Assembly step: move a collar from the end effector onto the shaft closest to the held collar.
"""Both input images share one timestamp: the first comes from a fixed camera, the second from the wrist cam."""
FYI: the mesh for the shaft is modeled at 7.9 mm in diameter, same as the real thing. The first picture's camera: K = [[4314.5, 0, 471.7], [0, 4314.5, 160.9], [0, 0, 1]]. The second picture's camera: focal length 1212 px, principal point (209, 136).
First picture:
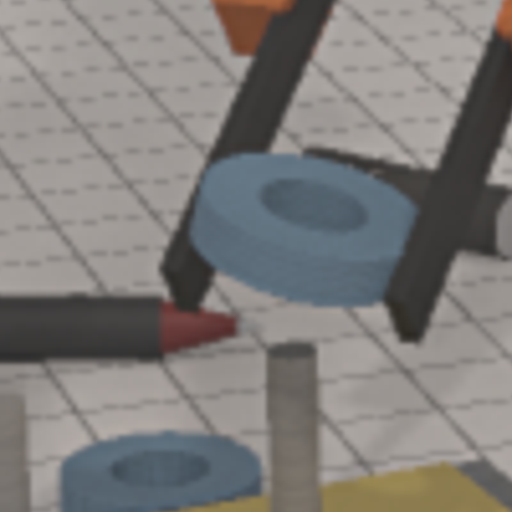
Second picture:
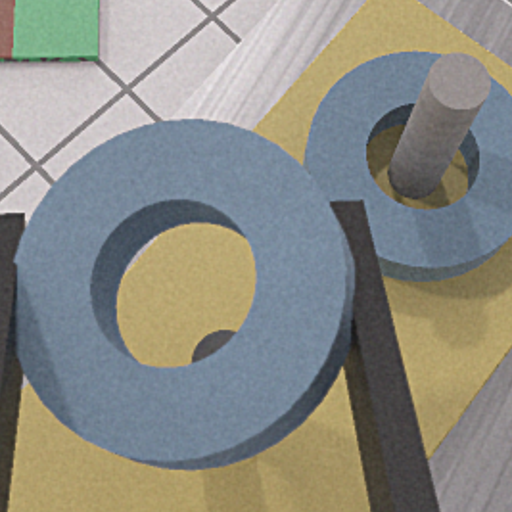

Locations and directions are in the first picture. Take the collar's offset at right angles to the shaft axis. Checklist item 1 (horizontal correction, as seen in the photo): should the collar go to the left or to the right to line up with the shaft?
Left
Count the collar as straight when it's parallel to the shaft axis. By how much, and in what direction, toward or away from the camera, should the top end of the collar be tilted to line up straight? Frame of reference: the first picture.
7° away from the camera
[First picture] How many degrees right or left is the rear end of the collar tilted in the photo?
14° right.
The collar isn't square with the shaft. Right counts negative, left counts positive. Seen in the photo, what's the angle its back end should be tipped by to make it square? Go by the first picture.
14°
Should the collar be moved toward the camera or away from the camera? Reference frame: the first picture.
away from the camera
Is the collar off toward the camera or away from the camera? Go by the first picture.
toward the camera
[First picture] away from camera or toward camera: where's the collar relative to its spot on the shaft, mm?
toward camera, 4.4 mm
